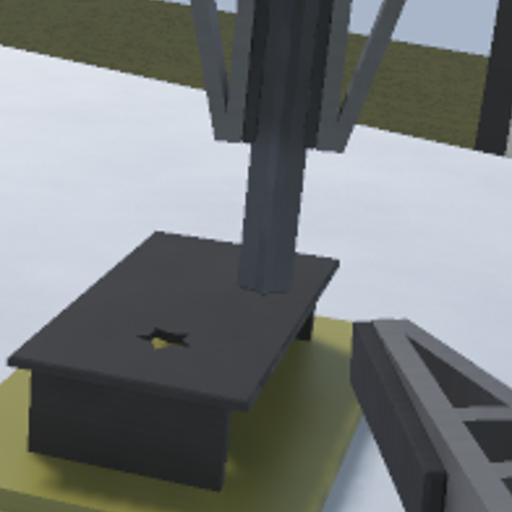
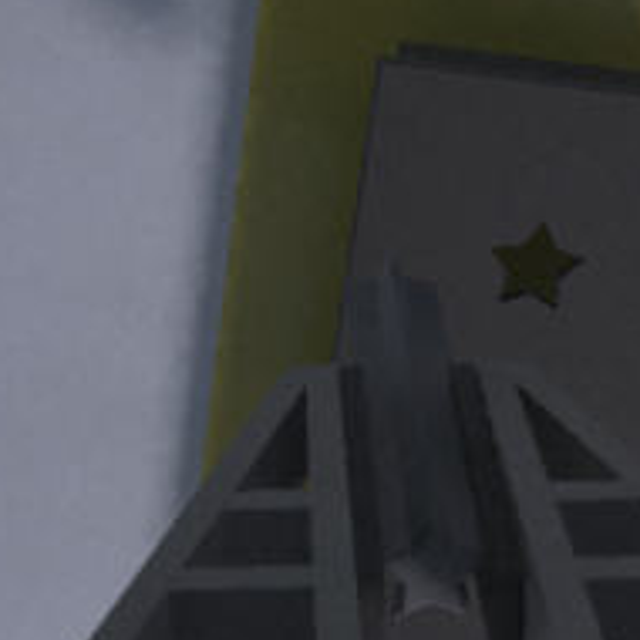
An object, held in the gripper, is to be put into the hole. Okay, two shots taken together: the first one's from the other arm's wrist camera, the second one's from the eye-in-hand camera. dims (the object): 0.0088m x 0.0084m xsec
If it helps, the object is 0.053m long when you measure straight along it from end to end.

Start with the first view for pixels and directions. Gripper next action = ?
Roll the object 9 degrees clockwise, as seen from its rear end. Move the object 15.6 mm left and 3.1 mm away from the camera. Then guide it straight in.
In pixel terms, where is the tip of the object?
(263, 289)
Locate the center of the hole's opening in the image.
(165, 338)
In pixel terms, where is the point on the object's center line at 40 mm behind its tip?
(290, 45)
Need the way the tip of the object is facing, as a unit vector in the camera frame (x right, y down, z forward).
[-0.06, 0.93, 0.36]
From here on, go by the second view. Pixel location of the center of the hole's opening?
(535, 268)
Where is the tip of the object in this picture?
(389, 295)
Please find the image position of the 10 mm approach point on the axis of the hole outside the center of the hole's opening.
(548, 304)
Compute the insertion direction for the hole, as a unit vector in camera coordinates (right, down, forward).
[-0.01, -0.41, 0.91]
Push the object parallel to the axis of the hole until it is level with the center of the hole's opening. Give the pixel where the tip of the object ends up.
(382, 254)
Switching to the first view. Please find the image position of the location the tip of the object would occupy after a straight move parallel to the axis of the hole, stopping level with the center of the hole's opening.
(256, 354)
